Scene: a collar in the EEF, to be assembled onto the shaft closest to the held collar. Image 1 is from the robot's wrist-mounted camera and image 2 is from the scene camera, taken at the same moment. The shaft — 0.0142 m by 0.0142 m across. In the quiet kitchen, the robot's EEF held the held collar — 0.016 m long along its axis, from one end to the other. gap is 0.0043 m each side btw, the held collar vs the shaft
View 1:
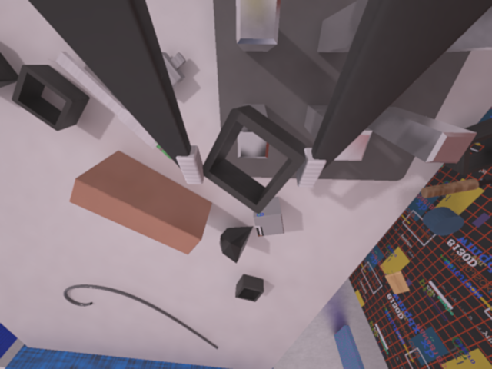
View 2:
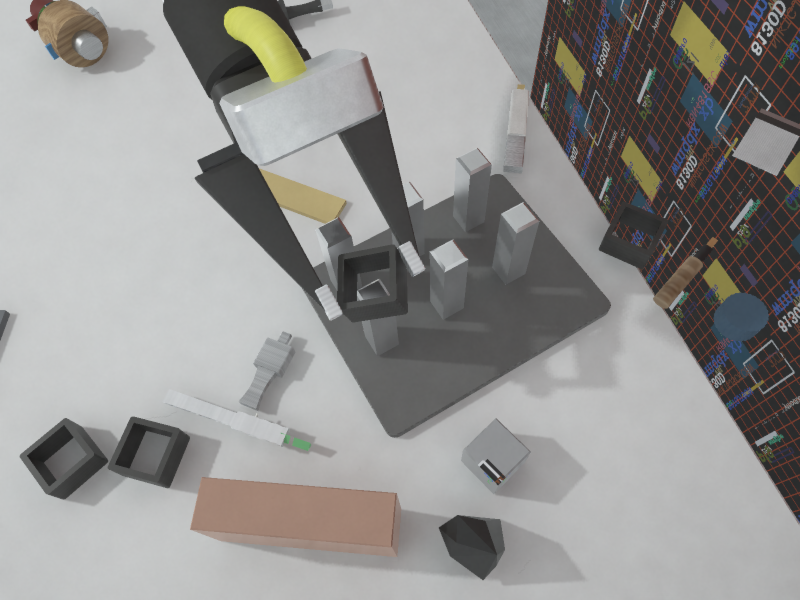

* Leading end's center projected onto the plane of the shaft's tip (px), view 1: [258, 149]
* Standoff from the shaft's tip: 4.8 mm
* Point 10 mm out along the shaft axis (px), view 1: [253, 153]
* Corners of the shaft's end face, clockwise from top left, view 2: [358, 291], [378, 280], [389, 297], [369, 308]

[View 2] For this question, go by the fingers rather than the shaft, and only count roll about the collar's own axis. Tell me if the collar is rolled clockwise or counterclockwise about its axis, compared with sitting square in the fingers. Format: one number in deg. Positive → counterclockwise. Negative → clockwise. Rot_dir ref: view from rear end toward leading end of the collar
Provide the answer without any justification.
-30
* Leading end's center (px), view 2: [378, 291]
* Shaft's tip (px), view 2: [373, 294]
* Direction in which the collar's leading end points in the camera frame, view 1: [0.30, -0.42, 0.86]
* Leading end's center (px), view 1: [258, 153]

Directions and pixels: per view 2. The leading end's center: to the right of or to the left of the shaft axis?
Right
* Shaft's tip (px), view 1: [253, 144]
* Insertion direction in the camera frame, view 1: [0.03, -0.54, 0.84]
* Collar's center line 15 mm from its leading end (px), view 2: [367, 278]
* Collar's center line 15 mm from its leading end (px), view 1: [248, 165]

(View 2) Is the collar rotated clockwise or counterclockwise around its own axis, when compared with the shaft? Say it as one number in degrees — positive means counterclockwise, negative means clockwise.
-30

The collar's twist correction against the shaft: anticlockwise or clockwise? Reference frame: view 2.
The twist correction is anticlockwise.
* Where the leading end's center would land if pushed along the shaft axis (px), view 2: [379, 295]

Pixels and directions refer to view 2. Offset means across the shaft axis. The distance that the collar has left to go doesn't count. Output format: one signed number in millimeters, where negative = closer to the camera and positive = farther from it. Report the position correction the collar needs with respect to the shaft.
1.2
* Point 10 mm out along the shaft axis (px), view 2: [371, 284]
